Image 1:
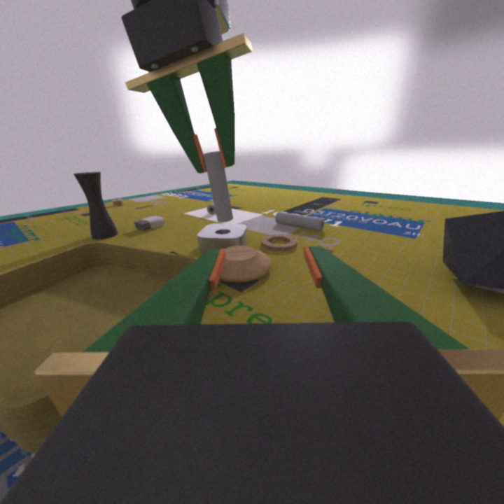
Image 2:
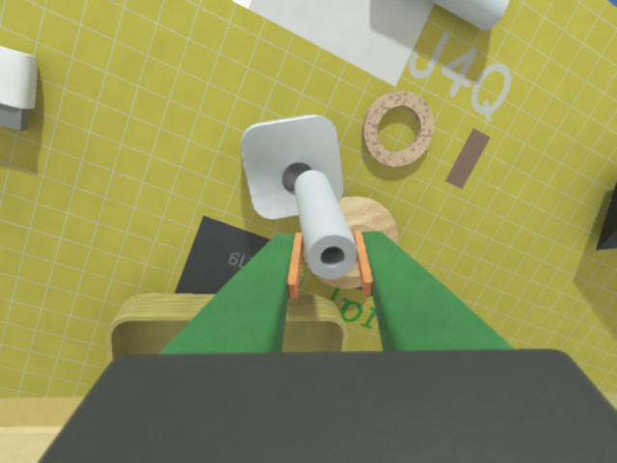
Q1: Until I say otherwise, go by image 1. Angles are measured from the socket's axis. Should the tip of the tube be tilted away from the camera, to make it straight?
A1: No
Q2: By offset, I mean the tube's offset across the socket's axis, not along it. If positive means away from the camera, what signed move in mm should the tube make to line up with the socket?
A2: +3.0 mm
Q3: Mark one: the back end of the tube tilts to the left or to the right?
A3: left
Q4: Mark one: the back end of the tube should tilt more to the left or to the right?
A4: right
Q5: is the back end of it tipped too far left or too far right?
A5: left
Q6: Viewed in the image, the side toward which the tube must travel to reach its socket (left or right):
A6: Left
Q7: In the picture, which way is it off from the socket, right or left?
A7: right
